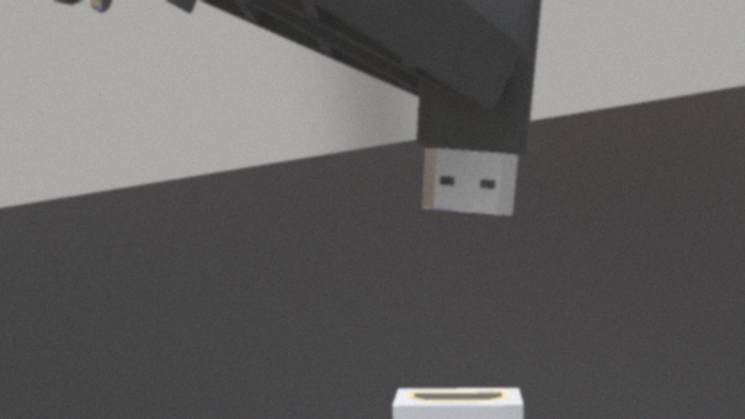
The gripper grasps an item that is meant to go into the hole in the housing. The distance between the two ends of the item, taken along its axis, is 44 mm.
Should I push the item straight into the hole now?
No. Tilt the item's rear end 4.8° left, pivoting on its leading end. Turn it 7.3° counterclockwise, as seen from its rear end. Move the item 1.6 mm left. Then guide it straight in.
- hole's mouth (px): (458,396)
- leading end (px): (467,211)
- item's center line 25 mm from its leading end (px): (480,33)
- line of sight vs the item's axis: 88.1°
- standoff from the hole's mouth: 29.4 mm
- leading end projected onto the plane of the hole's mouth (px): (468,396)
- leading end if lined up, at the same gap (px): (456,211)
